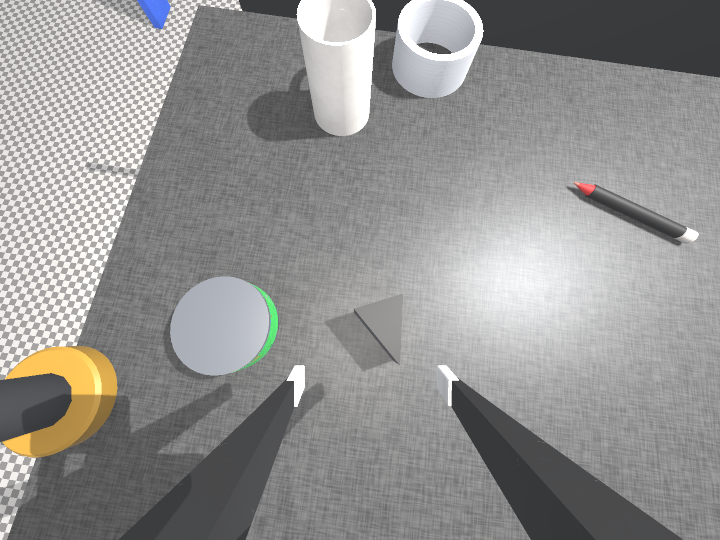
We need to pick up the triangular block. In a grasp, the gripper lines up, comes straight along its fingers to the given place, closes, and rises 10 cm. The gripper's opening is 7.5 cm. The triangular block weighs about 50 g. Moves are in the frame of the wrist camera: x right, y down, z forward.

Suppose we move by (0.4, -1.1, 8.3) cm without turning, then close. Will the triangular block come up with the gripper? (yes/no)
yes

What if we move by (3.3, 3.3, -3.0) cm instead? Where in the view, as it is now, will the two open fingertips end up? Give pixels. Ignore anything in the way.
(364, 472) and (524, 471)

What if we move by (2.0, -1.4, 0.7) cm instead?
(341, 347) and (466, 347)

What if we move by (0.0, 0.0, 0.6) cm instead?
(306, 372) and (433, 372)

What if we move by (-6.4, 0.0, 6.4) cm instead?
(240, 346) and (334, 346)

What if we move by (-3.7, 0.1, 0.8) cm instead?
(245, 372) and (371, 372)

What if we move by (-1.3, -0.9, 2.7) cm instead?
(292, 347) and (405, 348)

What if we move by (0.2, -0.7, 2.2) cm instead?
(315, 353) and (430, 353)

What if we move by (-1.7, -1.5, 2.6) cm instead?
(287, 339) and (400, 339)
